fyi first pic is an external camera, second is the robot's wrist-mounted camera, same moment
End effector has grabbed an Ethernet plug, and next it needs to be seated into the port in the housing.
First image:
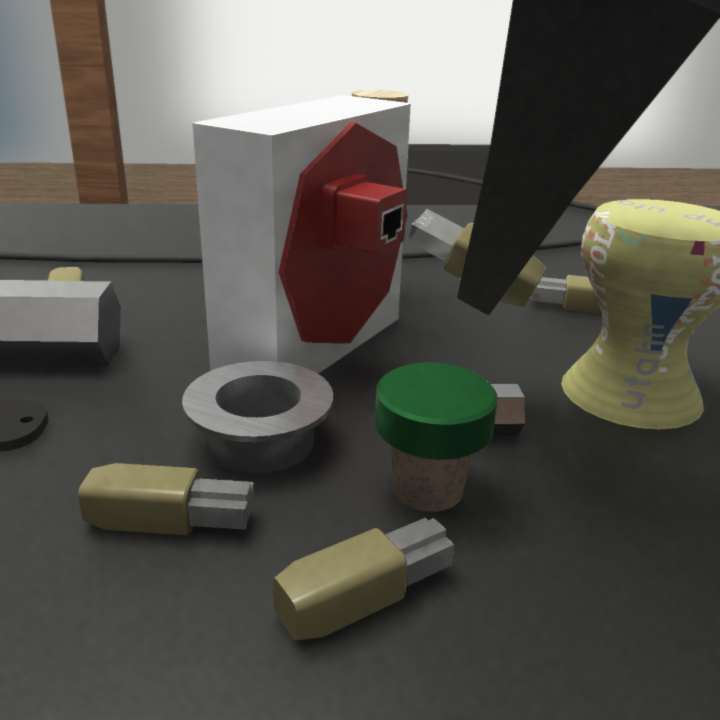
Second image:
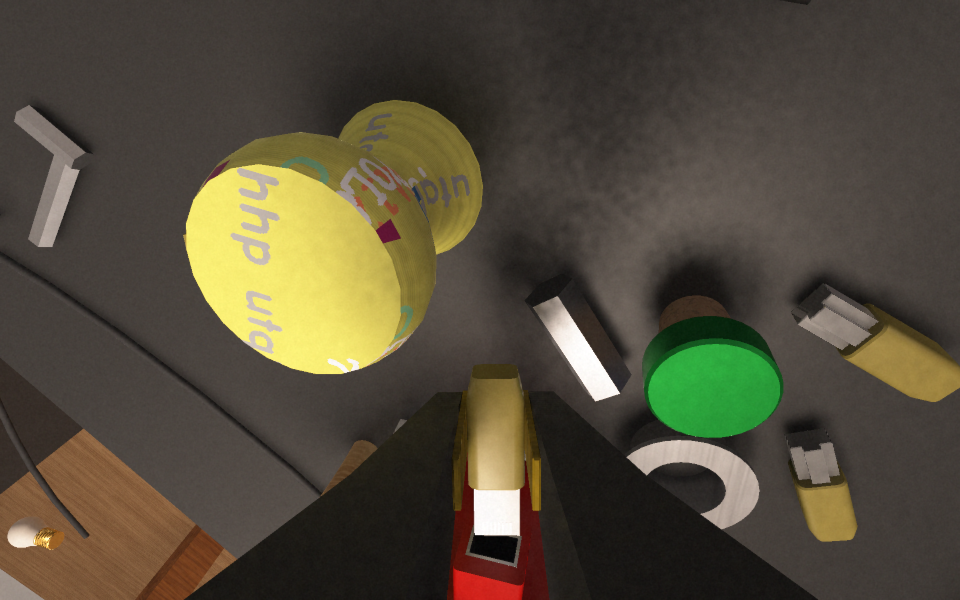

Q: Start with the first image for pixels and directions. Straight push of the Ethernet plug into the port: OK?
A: Not yet. Swing the Ethernet plug's back end 16° toward the top of the picture and 13° to the near side, pivoting on its leading end. Twist it 11° clockwise, as seen from its back end. Move the Ethernet plug 1 mm toward the bottom of the picture and 1 mm to the far side. Then guide it straight in.
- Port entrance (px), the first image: (392, 221)
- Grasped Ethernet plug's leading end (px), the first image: (416, 224)
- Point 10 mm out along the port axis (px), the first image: (418, 226)
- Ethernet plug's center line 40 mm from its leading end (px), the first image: (525, 282)
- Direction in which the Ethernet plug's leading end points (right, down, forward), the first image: [-0.85, -0.50, 0.19]
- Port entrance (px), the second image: (494, 545)
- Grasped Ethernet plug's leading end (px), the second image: (497, 527)
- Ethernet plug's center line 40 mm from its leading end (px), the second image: (495, 384)
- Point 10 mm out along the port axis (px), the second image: (495, 523)
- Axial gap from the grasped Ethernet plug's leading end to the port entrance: 9 mm
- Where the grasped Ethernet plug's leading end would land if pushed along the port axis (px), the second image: (495, 548)
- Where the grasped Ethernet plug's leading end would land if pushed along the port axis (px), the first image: (391, 219)
